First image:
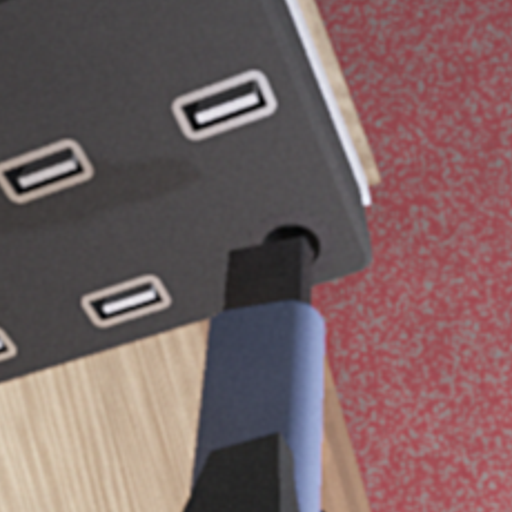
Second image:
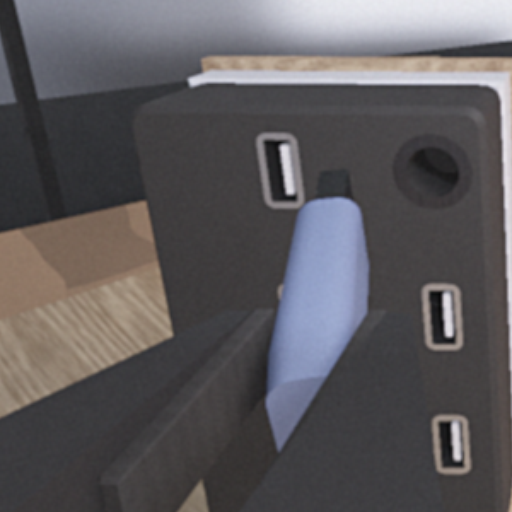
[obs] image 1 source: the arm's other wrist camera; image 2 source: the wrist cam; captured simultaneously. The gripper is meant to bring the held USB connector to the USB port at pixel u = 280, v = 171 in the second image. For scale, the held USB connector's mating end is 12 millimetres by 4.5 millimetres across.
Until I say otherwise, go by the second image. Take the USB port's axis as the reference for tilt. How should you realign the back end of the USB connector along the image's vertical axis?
Tilt it up

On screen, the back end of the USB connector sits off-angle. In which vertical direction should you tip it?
Up

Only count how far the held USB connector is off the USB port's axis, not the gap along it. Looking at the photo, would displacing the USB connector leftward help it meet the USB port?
Yes

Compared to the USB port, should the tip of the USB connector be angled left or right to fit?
Right.
